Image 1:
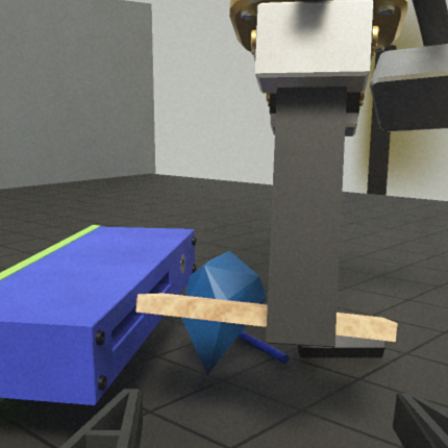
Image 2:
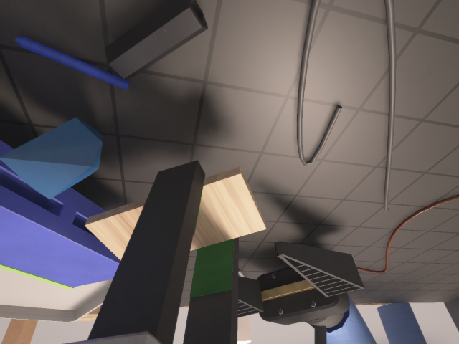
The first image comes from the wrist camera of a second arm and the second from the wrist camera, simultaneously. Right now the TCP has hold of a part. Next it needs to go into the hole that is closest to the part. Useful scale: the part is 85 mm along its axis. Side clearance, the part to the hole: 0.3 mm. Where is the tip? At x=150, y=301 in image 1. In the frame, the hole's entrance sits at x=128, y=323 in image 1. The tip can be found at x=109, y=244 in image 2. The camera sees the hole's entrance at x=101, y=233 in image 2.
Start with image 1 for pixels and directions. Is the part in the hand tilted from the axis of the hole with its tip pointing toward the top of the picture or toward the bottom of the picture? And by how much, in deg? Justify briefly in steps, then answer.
Tip at x=150, y=301
50 mm back along its center line: x=287, y=317
If it were straight, that would be at x=288, y=308
The difference has a component of 8.8 px toward the bottom of the picture
At about 2.85 px/mm, that's 8.8 / 2.85 = 3.1 mm
Its back end leans asin(3.1 / 50) = 4° that way, so its tip points toward the top of the picture
Answer: 4° up
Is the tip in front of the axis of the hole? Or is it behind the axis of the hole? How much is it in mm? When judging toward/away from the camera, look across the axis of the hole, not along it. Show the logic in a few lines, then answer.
Image 1: tip at x=150, y=301, hole at x=128, y=323
Image 2: tip at x=109, y=244, hole at x=101, y=233
Let g be the gap along the axis, d the offset away from image 1's camera, and s the offset downward in image 1
s ≈ -8.3 mm
In image 1 it looks 7.2 mm out along the axis: 0.96 g + 0.28 d = 7.2
In image 2 it looks 7.0 mm across the axis (down is positive): -0.79 d - 0.61 s = 7.0
Solving: g = 8.2 mm, d = -2.5 mm
Answer: 2.5 mm in front
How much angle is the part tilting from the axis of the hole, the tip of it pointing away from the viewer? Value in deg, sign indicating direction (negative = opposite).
-1
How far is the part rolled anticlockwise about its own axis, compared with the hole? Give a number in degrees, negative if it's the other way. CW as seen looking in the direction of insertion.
-15
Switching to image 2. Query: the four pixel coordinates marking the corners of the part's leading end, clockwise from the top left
x=88, y=217, x=131, y=259, x=128, y=268, x=84, y=225
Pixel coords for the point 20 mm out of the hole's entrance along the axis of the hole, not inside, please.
x=131, y=225
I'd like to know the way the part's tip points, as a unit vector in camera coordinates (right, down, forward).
[-0.93, 0.31, 0.18]
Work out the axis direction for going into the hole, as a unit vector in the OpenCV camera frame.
[-0.94, 0.26, 0.22]
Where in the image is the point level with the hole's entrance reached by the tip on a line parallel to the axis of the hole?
x=97, y=247
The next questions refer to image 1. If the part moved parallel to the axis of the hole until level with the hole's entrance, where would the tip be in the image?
x=128, y=300
